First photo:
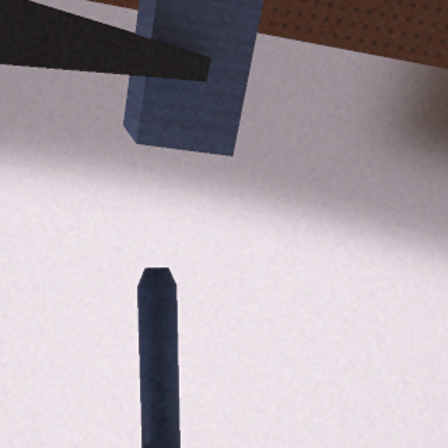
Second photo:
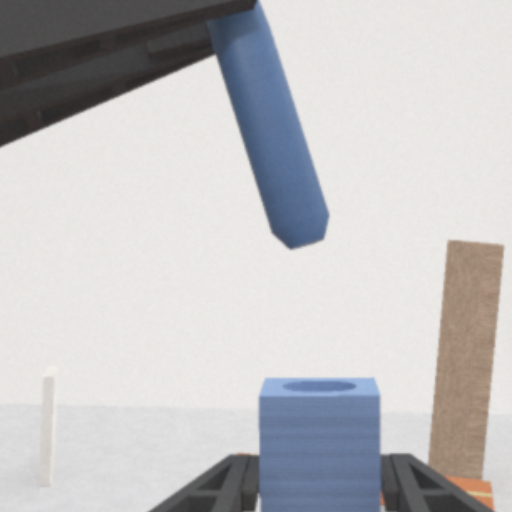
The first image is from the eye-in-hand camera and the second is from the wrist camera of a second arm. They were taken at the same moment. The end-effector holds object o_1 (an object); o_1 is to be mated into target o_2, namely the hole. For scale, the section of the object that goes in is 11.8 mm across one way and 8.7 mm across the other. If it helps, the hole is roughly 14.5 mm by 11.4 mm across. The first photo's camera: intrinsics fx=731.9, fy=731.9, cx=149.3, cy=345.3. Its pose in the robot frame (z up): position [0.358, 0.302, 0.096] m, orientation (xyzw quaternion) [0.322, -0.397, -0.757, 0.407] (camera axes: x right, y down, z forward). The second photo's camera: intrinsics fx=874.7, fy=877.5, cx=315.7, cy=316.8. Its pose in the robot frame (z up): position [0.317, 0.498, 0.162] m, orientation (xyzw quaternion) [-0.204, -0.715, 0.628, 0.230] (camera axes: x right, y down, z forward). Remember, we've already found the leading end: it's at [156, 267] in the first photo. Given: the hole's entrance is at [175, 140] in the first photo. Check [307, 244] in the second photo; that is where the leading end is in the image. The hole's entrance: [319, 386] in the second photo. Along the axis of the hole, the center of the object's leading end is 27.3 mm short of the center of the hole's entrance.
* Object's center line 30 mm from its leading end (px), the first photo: [160, 400]
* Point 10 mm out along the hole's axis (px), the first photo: [167, 187]
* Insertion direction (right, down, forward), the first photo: [0.15, -0.90, -0.41]
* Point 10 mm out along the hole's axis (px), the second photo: [319, 334]
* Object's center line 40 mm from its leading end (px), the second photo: [244, 45]
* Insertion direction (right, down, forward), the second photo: [0.01, 0.99, 0.10]
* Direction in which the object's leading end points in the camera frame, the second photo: [0.30, 0.95, -0.03]
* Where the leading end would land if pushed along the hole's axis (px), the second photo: [308, 386]
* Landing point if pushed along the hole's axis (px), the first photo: [177, 142]
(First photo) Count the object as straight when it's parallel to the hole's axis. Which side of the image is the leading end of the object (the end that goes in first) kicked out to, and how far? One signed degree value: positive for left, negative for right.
11°
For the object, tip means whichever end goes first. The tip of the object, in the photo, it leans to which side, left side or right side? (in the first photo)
left
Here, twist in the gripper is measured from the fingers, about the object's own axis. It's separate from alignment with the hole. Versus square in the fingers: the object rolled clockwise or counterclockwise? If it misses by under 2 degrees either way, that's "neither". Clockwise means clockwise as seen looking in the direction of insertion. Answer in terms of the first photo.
Counterclockwise
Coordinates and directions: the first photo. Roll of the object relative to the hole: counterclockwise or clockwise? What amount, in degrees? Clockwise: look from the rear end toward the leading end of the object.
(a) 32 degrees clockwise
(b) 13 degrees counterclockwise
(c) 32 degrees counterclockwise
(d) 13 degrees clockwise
b
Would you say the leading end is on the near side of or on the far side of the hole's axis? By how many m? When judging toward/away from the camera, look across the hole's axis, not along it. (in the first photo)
Near side, 0.0022 m
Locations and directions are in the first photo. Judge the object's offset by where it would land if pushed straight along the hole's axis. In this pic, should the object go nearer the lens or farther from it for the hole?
Farther
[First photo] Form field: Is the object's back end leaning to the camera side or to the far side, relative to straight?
The back end leans 16° to the camera side.
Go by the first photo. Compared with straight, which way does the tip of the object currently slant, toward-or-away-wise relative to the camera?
Away from the camera
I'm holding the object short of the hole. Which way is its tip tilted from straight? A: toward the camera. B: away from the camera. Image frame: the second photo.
A
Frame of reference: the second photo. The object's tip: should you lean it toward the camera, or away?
away
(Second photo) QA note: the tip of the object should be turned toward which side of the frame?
Left
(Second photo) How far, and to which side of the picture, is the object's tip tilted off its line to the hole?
17° to the right
